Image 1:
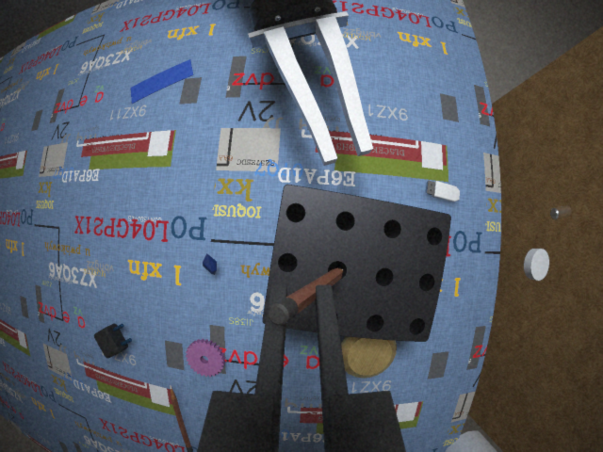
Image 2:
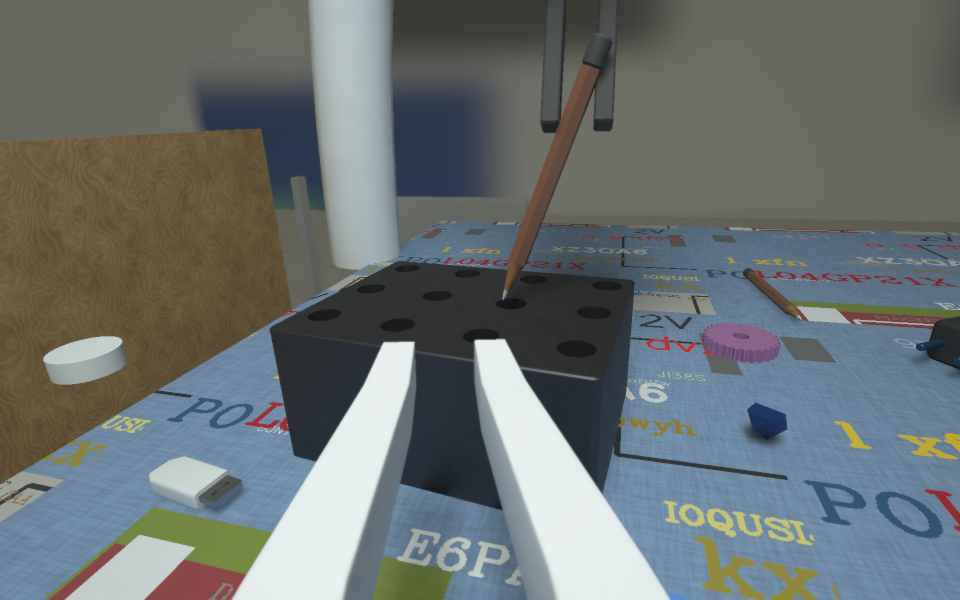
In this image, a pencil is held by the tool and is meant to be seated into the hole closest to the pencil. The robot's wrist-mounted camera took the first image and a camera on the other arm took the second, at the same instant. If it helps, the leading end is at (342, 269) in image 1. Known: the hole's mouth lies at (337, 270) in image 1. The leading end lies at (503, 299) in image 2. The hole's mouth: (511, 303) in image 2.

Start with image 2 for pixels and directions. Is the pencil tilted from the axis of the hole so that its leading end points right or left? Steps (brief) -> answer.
Leading end at (503, 299)
50 mm back along its center line: (542, 196)
If it were straight, that would be at (501, 189)
The difference has a component of 40.8 px right
At about 2.36 px/mm, that's 40.8 / 2.36 = 17.3 mm
Its tail end leans asin(17.3 / 50) = 20° that way, so its leading end points left
Final answer: left
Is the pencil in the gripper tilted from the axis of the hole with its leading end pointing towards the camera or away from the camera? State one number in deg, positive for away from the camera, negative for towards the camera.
2
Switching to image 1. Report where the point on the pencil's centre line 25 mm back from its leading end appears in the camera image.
(334, 275)
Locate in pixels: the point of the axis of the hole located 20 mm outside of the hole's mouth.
(341, 274)
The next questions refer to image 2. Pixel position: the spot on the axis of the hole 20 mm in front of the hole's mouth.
(510, 262)
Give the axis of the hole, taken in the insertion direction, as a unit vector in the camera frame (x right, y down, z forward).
[0.03, 0.94, 0.34]
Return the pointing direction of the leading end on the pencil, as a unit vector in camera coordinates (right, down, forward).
[-0.31, 0.87, 0.38]
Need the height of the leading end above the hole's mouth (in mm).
2.3
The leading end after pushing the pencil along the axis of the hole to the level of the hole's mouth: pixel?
(503, 303)
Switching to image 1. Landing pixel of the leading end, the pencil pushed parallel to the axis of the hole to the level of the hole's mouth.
(342, 269)
